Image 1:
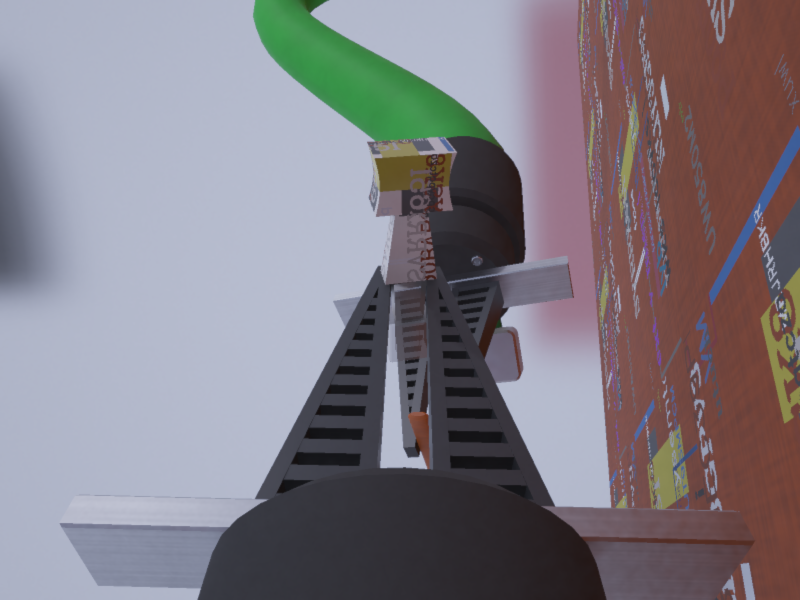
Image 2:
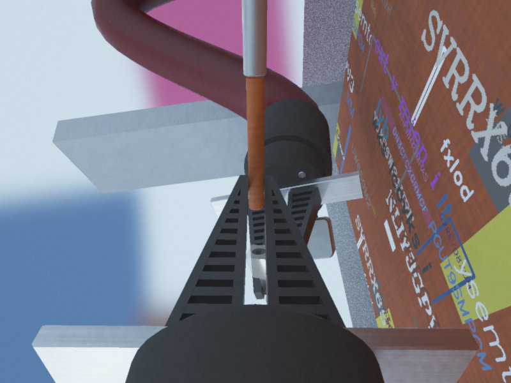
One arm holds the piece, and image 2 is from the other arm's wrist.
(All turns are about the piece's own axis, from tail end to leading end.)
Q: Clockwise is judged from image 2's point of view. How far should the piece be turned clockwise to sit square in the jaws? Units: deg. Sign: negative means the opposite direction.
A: -13
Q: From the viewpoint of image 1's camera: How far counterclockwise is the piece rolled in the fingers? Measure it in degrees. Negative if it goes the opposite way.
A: 13
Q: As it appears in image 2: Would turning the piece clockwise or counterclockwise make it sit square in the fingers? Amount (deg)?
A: counterclockwise, 13°
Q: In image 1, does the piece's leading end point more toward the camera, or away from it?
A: away
